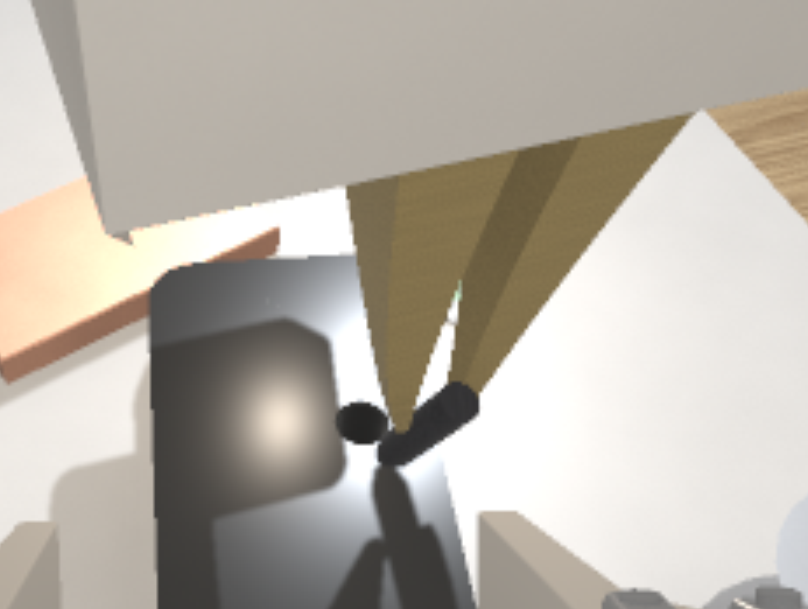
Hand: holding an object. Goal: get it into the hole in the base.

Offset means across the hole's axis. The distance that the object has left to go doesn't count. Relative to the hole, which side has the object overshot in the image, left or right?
Right

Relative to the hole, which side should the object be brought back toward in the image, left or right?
Left

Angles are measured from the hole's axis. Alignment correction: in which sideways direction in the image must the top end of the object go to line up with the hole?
Left

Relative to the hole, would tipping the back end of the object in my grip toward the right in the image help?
No

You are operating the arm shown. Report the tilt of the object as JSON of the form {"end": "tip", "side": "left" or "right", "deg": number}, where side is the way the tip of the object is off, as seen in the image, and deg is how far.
{"end": "tip", "side": "left", "deg": 20}

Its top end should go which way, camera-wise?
Away from the camera.

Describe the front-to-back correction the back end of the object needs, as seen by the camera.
Leaning away from the camera

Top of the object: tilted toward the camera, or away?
Toward

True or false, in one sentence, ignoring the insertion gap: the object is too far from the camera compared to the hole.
False, it is not too far from the camera.

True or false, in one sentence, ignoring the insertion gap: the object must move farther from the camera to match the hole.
True, it must move farther from the camera.
